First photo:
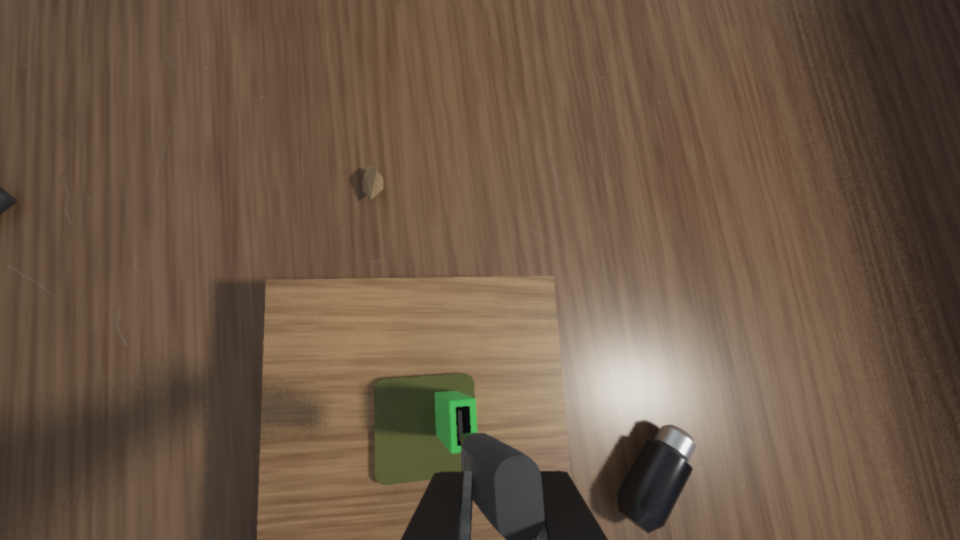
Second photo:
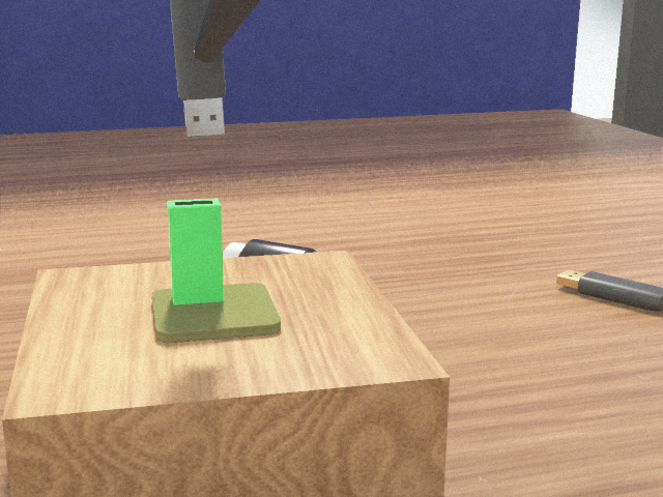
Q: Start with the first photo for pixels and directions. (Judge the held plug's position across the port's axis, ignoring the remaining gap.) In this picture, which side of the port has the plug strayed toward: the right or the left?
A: It has strayed toward the left.

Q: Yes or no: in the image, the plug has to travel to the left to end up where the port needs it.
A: No

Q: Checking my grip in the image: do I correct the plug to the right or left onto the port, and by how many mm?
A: Right, 3.0 mm

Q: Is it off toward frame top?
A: No

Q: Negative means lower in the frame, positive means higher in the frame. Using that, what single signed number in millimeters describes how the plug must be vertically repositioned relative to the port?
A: +4.5 mm

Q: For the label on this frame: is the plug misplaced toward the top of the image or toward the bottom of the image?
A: Bottom

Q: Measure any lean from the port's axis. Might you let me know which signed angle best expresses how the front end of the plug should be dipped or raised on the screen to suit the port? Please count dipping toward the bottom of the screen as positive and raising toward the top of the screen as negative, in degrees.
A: -3°

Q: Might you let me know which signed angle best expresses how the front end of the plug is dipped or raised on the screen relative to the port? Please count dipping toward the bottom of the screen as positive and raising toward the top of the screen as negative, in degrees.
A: +3°

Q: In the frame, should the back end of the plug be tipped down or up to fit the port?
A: down
